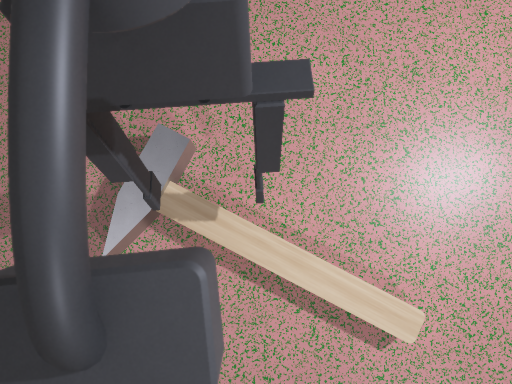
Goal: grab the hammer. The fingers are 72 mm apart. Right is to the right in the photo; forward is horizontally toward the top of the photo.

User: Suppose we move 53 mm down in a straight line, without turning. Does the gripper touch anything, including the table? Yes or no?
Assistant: Yes
